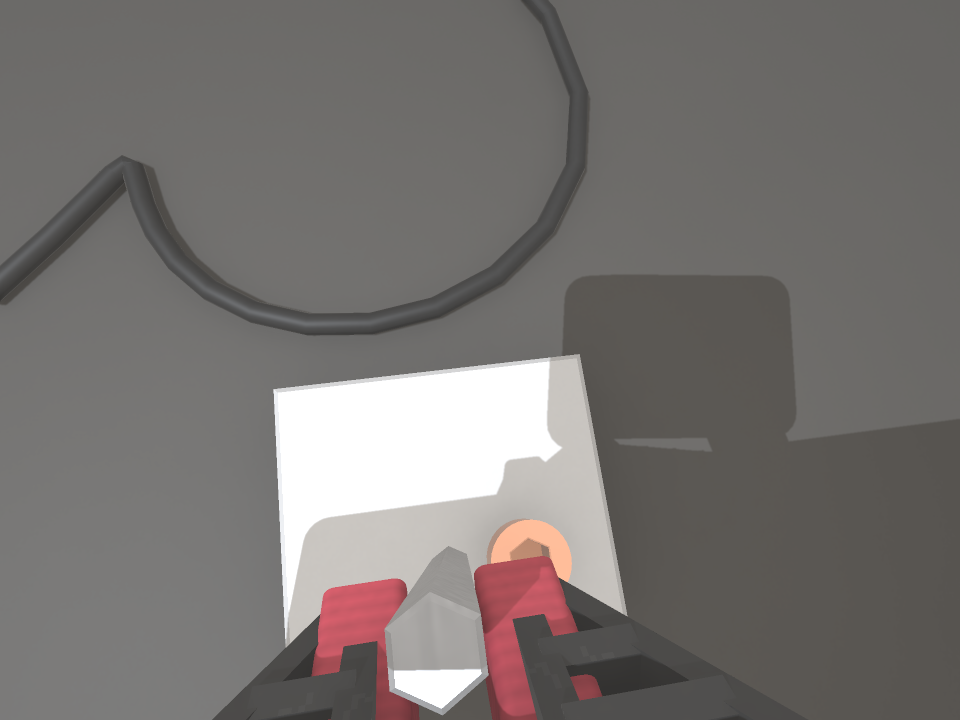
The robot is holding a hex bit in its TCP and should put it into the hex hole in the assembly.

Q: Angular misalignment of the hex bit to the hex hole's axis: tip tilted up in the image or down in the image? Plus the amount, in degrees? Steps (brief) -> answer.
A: Tip at (450, 566)
50 mm back along its center line: (439, 629)
If it were straight, that would be at (464, 648)
The difference has a component of 18.4 px up in the image
At about 17.35 px/mm, that's 18.4 / 17.35 = 1.1 mm
Its back end leans asin(1.1 / 50) = 1° that way, so its tip points down in the image
Answer: down, 1 degree

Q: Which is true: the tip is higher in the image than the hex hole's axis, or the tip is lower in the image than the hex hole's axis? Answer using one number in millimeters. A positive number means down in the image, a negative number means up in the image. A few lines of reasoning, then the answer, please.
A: Tip at (450, 566), hex hole at (531, 561)
Gap along the axis ≈ 1.5 mm
Pushed straight in, it lands at (450, 565)
Its miss has a component of 3.2 px down in the image
Scale that way ≈ 6.99 px/mm
Offset = 3.2 / 6.99 = 0.5 mm
Answer: 0.5

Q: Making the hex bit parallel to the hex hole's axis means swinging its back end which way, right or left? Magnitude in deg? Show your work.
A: Tip at (450, 566)
50 mm back along its center line: (439, 629)
If it were straight, that would be at (464, 648)
The difference has a component of 25.0 px left
At about 15.91 px/mm, that's 25.0 / 15.91 = 1.6 mm
Its back end leans asin(1.6 / 50) = 2° that way, so its tip points right
Answer: right, 2 degrees

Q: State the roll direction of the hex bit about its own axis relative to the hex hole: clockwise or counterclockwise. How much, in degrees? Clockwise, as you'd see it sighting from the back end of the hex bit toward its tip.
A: 0 degrees

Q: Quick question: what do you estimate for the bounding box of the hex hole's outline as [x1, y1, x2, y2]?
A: [511, 539, 551, 584]

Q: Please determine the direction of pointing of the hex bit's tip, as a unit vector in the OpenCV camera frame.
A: [-0.04, 0.27, 0.96]

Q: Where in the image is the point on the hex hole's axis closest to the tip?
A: (533, 562)
